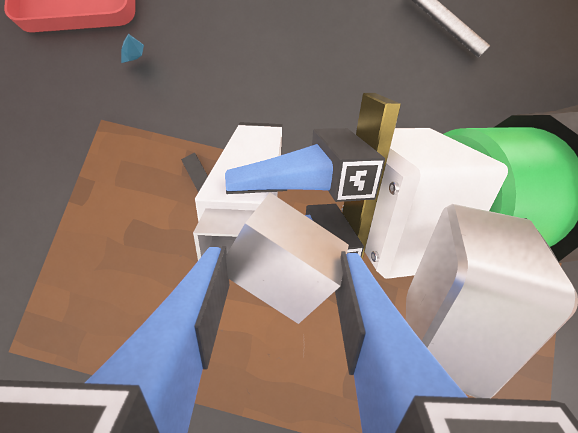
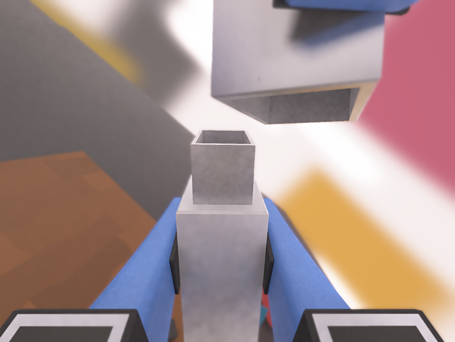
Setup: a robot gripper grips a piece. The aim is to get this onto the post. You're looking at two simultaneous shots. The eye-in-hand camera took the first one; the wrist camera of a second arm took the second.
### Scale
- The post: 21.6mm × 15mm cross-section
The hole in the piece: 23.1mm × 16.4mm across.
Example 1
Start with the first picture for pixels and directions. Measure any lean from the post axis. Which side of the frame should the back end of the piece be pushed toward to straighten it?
Right

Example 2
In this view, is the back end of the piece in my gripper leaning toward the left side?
Yes

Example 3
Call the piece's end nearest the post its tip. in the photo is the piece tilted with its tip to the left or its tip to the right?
right

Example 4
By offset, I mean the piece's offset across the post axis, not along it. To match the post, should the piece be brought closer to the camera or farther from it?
Farther

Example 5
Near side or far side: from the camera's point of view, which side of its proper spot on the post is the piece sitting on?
Near side

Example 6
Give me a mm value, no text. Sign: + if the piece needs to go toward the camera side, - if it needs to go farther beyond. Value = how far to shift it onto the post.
-15.8

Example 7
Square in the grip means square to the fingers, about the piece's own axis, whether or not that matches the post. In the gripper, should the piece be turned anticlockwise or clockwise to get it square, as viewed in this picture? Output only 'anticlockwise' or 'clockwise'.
anticlockwise

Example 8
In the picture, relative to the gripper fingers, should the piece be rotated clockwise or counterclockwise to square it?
It should be rotated counterclockwise.

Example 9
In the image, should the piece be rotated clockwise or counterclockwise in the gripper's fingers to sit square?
counterclockwise

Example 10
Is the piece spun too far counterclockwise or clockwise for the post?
Clockwise

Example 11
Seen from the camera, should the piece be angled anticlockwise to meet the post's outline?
Yes

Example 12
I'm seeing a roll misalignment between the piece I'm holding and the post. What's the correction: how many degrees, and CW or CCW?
27° CCW

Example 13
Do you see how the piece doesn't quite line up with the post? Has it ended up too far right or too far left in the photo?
It's ended up too far right.

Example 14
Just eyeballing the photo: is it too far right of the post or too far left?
It's too far right.

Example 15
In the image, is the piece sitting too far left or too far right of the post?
Right
